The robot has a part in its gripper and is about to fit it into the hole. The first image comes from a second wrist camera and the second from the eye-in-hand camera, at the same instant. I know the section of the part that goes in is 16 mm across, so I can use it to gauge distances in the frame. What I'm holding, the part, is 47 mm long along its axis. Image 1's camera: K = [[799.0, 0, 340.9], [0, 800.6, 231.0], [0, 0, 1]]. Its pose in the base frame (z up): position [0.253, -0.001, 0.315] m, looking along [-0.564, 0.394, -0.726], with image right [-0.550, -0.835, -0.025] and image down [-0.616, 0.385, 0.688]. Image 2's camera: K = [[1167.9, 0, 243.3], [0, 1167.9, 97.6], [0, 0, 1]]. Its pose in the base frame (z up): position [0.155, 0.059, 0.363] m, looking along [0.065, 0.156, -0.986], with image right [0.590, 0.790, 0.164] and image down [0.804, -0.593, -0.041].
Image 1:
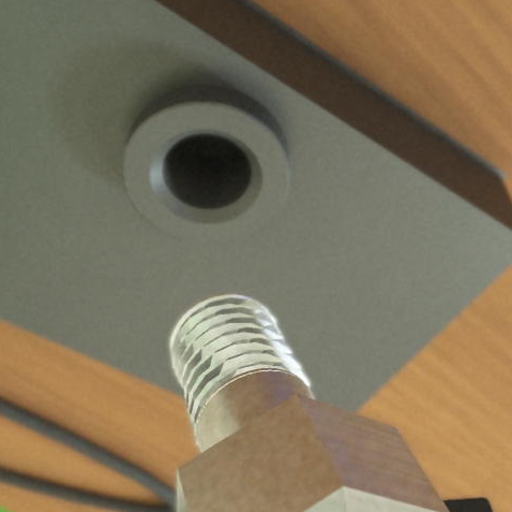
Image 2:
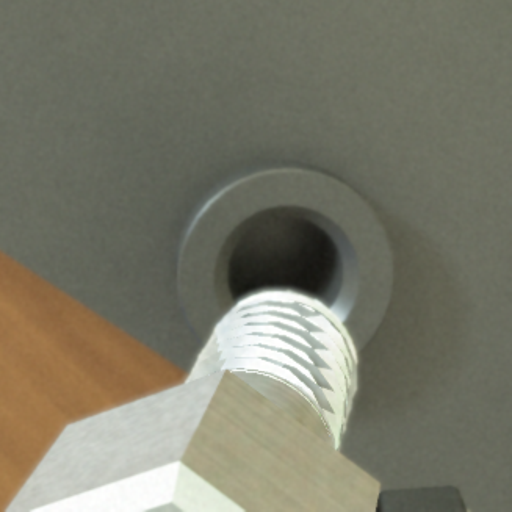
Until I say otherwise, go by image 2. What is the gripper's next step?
Tilt the part's back end 17° right, pivoting on its tip. Shift the part 3 mm right and 3 mm away from the camera. Then push it straight in.
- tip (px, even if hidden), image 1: (222, 337)
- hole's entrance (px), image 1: (206, 178)
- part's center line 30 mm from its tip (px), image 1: (282, 482)
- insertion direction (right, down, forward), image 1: [-0.08, -0.58, 0.81]
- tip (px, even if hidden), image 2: (285, 358)
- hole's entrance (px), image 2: (286, 277)
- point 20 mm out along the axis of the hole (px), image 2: (303, 319)
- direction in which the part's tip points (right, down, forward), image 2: [0.21, -0.22, 0.95]
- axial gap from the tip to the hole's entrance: 41 mm
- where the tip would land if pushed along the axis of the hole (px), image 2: (255, 263)
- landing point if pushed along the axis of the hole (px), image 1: (231, 187)
